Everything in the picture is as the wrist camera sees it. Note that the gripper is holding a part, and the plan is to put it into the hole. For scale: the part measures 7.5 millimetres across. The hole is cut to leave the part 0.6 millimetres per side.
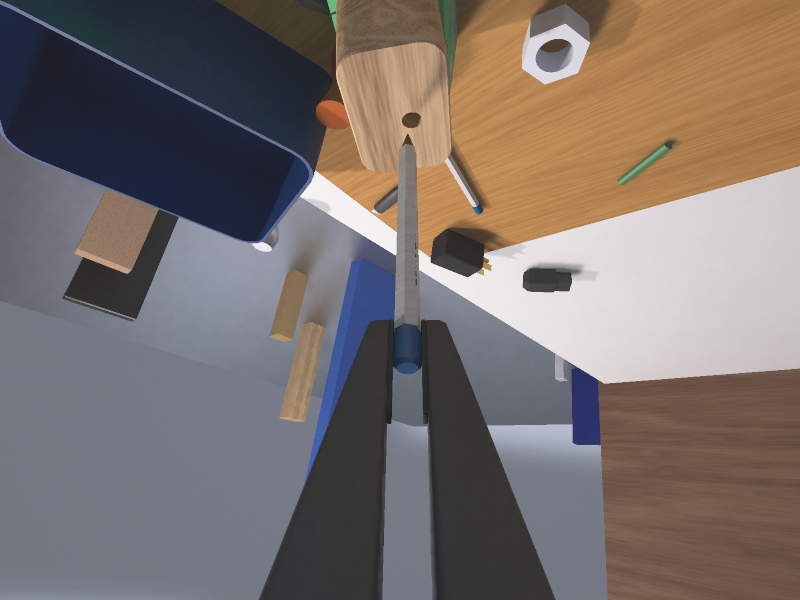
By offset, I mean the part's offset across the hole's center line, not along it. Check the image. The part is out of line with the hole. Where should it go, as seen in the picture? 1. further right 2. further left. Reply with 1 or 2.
1
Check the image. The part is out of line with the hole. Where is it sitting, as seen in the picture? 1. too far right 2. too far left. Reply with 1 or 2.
2
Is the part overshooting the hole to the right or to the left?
left
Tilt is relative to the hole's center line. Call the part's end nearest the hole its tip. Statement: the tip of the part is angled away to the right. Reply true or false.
true
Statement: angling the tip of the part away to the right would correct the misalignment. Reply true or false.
false
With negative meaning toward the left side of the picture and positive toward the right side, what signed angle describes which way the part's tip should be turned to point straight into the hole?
-3°
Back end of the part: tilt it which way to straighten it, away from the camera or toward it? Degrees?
Away from the camera, 16°
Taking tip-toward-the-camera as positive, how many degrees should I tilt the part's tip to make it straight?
16 degrees
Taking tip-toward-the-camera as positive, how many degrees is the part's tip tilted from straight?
-16 degrees
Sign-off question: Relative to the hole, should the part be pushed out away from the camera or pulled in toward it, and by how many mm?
In toward the camera, 1.1 mm
